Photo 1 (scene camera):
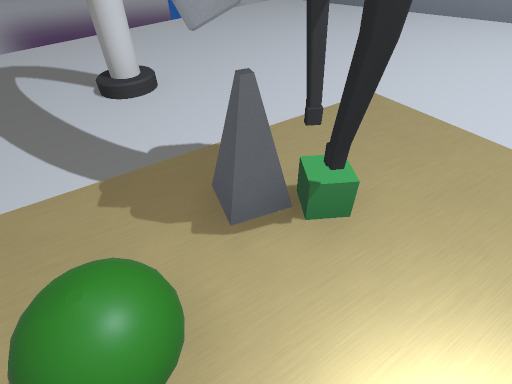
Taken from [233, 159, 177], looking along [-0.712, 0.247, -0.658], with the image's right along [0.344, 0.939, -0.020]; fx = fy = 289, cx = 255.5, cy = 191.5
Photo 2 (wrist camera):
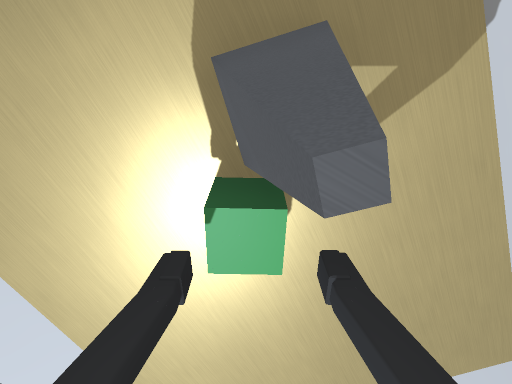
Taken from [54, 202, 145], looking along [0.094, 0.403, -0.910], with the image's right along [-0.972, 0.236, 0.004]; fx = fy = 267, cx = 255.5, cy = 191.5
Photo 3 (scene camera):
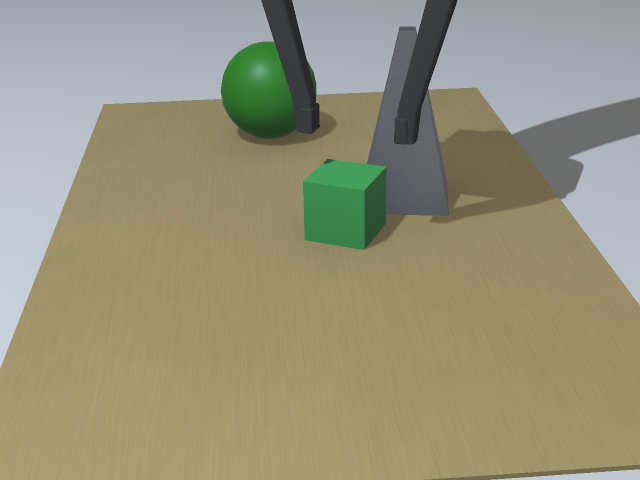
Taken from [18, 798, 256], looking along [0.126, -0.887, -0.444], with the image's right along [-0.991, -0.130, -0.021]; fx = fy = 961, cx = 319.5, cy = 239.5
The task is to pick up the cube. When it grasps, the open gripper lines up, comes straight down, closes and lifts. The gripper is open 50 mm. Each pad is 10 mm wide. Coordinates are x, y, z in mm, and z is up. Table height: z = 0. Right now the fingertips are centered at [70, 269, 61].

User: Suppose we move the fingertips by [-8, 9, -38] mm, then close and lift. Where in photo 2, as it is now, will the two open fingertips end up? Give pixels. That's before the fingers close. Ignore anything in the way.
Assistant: [226, 226] and [319, 226]

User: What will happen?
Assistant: A finger hits the cube on the way in.

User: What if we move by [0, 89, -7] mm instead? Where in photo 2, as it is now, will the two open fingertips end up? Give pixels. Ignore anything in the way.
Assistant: [247, 379] and [338, 378]

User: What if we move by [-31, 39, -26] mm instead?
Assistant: [281, 277] and [375, 277]

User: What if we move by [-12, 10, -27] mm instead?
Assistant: [232, 238] and [332, 238]
